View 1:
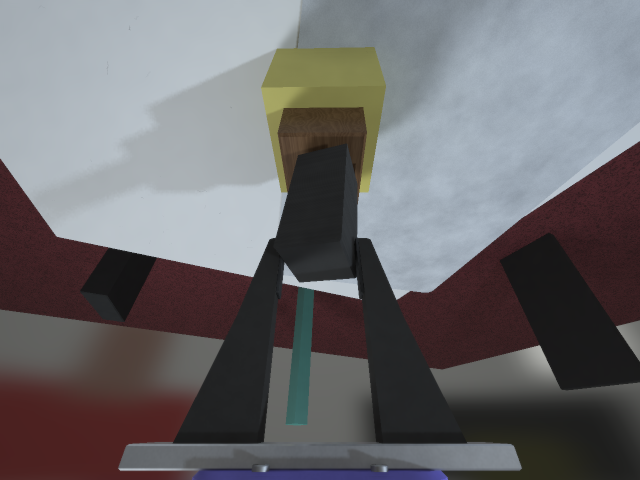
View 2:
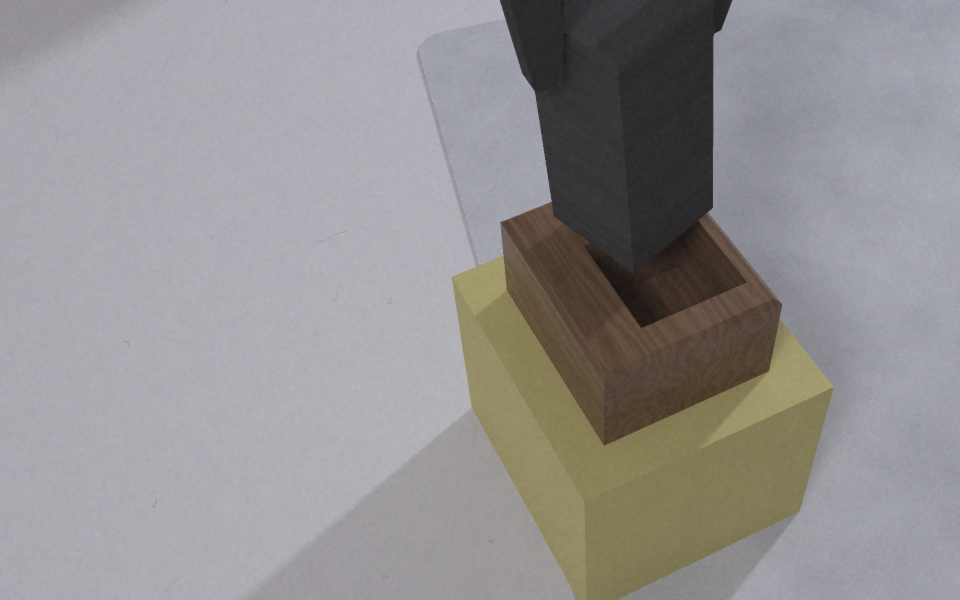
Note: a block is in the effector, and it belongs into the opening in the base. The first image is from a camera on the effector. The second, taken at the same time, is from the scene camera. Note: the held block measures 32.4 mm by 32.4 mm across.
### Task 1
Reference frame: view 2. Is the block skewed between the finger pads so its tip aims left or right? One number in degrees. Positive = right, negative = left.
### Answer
6
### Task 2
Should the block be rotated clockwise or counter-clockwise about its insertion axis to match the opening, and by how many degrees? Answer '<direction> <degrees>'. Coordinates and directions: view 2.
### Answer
clockwise 17
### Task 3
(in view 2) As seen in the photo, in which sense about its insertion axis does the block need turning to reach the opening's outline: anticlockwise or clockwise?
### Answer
clockwise
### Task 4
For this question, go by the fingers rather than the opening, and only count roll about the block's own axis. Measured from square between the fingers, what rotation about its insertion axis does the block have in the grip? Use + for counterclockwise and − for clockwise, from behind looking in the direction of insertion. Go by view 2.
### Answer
18°
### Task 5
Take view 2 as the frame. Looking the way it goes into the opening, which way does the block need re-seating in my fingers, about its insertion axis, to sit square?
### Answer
Clockwise
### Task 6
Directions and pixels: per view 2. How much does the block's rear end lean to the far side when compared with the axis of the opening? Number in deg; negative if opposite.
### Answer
-1
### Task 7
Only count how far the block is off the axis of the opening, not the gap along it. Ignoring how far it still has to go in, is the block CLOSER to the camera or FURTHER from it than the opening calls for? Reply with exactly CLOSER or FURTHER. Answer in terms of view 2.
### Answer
FURTHER
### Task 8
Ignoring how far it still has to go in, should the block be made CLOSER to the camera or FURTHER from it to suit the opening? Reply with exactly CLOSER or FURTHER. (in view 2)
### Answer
CLOSER
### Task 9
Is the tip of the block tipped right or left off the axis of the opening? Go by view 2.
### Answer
right
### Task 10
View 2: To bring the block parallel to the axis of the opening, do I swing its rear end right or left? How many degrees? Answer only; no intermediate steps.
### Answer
right, 4°
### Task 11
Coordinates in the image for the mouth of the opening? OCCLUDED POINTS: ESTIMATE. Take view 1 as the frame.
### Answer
(330, 182)
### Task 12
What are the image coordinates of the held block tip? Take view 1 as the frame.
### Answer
(329, 169)
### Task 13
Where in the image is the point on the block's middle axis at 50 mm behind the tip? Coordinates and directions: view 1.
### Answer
(322, 223)
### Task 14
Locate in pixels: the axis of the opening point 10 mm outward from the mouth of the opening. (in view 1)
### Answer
(330, 191)
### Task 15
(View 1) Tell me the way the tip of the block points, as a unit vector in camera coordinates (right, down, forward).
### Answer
[0.10, -0.77, 0.63]
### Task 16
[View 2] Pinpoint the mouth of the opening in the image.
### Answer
(663, 263)
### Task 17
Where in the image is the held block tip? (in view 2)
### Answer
(632, 214)
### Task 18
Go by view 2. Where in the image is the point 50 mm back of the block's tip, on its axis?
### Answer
(623, 86)
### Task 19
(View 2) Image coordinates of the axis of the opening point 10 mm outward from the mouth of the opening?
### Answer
(665, 240)
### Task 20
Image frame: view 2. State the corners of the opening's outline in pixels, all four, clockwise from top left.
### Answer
(583, 245), (684, 203), (747, 282), (641, 328)
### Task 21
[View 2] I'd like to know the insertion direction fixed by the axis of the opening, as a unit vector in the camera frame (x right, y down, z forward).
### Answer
[0.08, 0.61, 0.79]
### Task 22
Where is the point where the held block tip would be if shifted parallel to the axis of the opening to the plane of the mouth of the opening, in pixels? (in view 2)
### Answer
(632, 227)
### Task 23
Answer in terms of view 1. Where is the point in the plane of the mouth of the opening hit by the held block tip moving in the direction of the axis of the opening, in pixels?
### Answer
(329, 164)
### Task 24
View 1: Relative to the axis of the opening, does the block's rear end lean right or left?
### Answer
left
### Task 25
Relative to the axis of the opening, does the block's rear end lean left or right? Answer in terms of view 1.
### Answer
left
